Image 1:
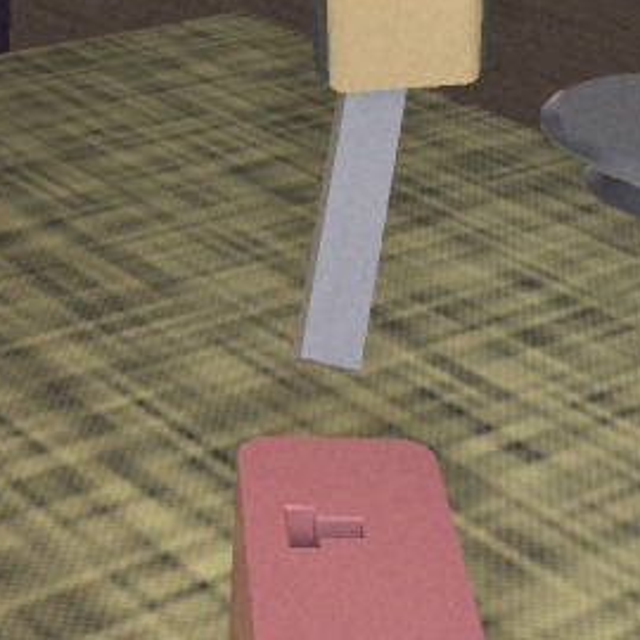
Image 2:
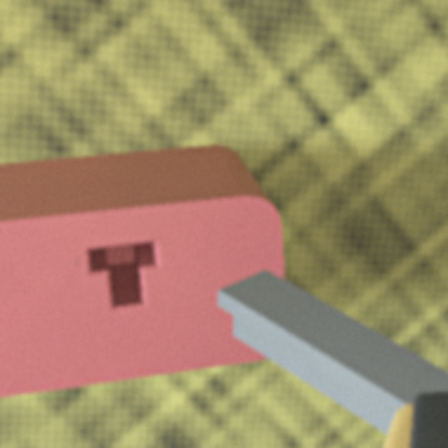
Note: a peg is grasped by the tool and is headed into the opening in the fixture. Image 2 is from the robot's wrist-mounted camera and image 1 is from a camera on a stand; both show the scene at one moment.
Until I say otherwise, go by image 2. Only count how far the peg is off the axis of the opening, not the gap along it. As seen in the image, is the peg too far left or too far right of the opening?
Too far right

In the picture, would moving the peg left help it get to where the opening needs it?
Yes

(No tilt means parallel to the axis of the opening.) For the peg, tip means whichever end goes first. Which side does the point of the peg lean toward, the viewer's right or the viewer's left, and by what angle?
The viewer's left, 27.7°

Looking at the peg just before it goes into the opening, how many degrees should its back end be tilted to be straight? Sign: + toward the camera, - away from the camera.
+16.7°

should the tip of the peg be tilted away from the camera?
yes
